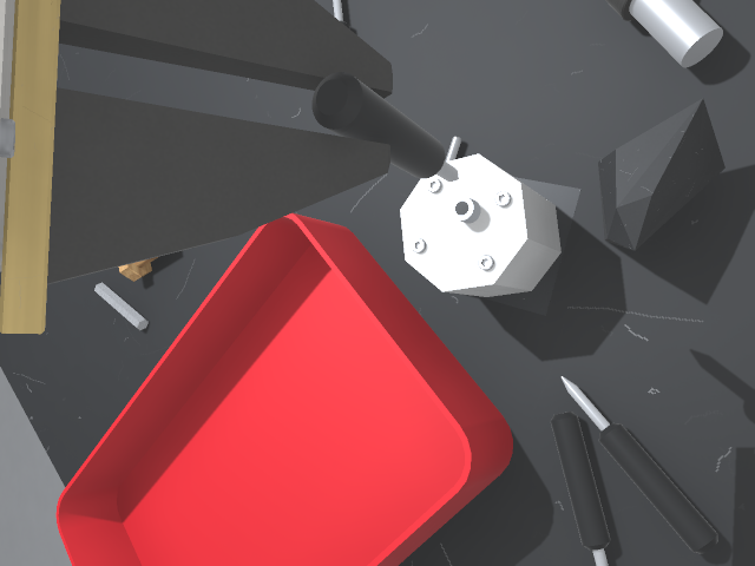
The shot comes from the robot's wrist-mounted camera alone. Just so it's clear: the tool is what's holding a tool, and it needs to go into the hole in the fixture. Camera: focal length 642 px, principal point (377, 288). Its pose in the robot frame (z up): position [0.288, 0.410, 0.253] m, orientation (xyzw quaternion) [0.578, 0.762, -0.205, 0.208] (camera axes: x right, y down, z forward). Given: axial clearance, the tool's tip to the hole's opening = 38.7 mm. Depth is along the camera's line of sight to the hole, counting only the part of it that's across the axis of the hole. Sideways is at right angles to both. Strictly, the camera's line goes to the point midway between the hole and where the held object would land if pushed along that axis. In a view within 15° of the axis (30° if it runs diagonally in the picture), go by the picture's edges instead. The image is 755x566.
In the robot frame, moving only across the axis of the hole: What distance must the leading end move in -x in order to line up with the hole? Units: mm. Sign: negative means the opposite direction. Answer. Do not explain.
-4.8
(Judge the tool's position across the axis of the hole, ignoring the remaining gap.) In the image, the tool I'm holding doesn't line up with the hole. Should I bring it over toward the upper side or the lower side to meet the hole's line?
lower
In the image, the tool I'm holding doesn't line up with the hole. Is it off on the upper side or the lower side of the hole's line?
upper
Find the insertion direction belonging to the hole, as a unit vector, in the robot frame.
[0.00, -0.07, -1.00]
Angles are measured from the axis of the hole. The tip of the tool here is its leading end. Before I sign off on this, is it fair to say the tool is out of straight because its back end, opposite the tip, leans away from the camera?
No
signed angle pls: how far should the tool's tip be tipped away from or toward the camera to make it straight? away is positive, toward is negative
-5°
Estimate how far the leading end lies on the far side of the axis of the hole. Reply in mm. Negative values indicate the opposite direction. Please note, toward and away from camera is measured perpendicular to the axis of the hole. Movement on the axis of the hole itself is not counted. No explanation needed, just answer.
-12.4
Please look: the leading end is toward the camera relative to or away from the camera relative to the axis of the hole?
toward
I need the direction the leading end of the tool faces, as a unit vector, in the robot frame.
[0.01, -0.16, -0.99]
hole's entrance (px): (461, 208)
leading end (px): (457, 178)
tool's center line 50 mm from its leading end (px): (386, 133)
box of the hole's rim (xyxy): [455, 201, 468, 215]
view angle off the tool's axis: 21°
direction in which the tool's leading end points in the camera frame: [0.41, 0.04, 0.91]
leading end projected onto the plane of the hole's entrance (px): (502, 202)
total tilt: 5°
